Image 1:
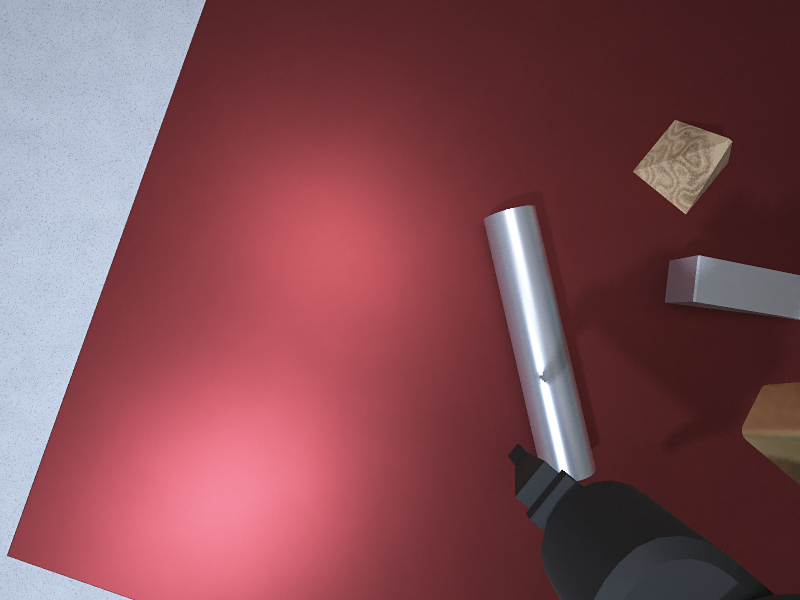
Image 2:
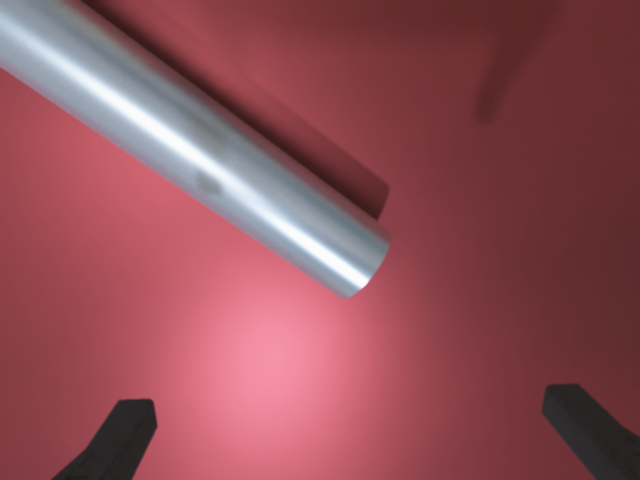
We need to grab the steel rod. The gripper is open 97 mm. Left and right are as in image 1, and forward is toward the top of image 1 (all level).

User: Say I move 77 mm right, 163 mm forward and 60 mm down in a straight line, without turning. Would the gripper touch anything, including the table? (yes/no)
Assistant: no
